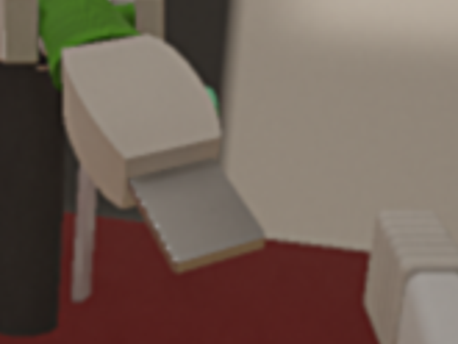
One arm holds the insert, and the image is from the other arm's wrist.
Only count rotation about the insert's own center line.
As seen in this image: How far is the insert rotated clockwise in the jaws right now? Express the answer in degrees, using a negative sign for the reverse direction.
-9.3
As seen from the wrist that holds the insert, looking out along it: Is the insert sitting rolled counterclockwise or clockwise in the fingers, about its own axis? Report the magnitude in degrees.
9.3° clockwise
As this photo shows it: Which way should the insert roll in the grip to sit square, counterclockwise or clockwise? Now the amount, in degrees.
9.3° clockwise
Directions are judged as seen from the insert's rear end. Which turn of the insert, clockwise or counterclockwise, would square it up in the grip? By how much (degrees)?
9.3° counterclockwise
